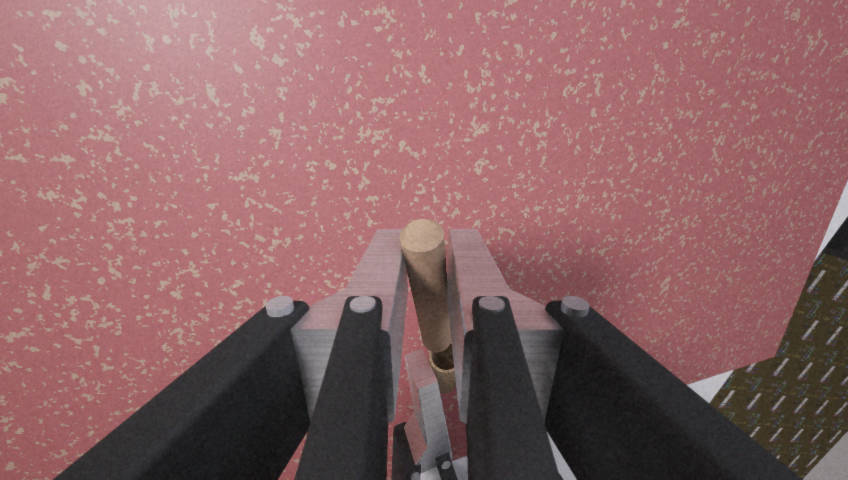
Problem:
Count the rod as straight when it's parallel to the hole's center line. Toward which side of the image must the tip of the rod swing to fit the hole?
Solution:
Left

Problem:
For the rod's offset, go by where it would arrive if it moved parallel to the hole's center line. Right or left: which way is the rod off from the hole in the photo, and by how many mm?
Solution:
Left, 4.3 mm

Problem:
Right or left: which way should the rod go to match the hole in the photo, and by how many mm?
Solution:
Right, 4.3 mm
